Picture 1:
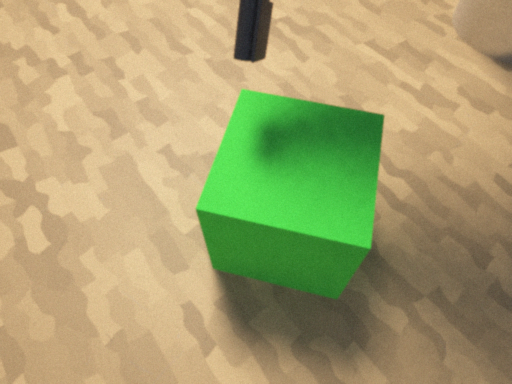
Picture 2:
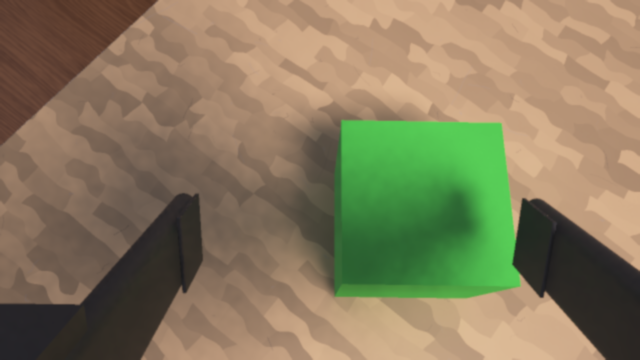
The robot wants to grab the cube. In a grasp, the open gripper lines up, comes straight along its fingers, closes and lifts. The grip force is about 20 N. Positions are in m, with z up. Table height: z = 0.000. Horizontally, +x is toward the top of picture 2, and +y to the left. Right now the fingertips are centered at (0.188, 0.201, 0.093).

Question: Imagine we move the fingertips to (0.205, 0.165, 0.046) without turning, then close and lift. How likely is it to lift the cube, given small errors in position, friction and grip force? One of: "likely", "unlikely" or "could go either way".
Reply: likely

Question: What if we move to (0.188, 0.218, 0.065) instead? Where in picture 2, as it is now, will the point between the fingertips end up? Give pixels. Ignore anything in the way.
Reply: (307, 245)

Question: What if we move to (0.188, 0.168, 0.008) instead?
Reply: (412, 266)
